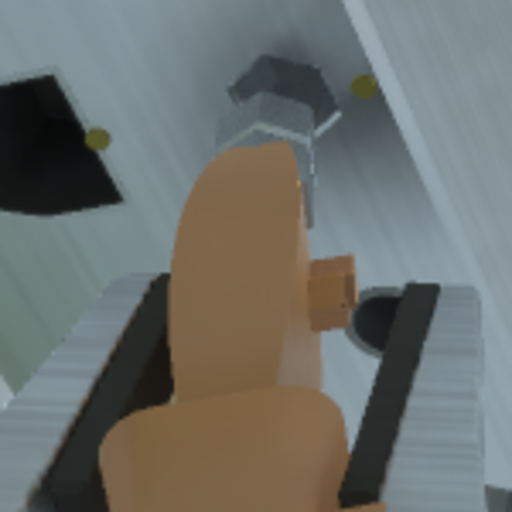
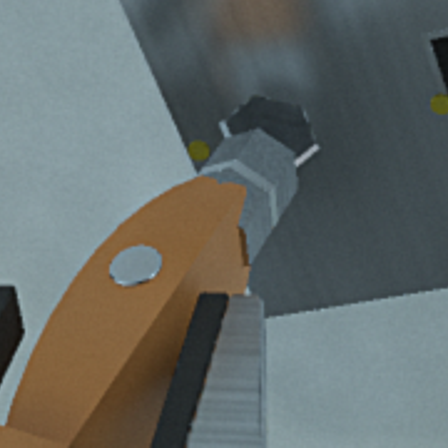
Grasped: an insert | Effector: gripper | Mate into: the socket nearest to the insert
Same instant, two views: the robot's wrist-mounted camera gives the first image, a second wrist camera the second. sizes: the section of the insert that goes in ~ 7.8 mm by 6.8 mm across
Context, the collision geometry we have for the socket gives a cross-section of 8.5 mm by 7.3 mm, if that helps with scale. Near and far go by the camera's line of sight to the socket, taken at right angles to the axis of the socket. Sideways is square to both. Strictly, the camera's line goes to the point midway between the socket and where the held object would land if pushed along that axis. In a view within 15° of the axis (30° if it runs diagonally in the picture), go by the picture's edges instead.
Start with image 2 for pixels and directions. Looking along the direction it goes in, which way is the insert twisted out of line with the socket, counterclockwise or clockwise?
It's twisted 15° clockwise out of line.
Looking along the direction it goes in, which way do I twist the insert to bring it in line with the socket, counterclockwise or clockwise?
Twist it 15° counterclockwise.
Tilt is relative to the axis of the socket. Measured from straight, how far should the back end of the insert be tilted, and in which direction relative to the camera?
7°, toward the camera
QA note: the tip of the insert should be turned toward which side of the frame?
Left
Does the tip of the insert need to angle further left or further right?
Further left
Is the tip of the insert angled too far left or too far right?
Too far right
